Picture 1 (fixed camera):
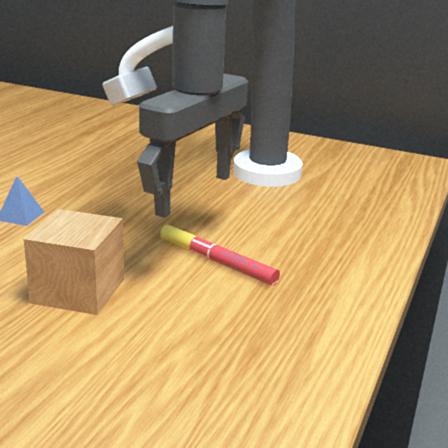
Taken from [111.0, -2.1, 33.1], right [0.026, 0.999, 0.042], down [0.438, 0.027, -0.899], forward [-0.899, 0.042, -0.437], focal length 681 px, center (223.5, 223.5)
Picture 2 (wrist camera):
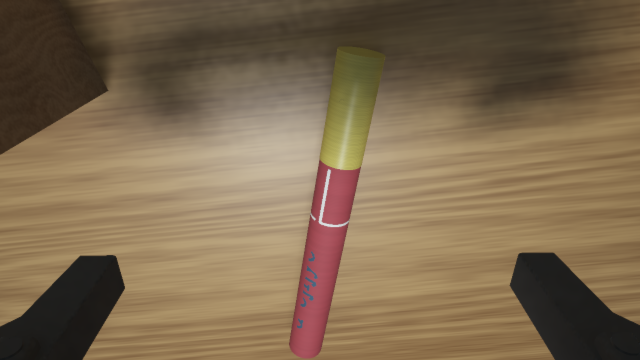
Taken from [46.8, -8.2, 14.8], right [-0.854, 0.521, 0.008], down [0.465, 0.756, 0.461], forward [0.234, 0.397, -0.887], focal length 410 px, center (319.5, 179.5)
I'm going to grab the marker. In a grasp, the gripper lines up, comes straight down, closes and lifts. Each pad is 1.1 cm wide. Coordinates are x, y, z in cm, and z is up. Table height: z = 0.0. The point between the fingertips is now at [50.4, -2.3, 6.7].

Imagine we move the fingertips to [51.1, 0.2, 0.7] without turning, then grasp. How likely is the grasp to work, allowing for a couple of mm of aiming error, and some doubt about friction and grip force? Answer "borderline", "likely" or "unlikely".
likely

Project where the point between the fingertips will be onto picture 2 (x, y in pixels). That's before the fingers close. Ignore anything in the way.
[334, 224]

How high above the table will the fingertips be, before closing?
0.7 cm
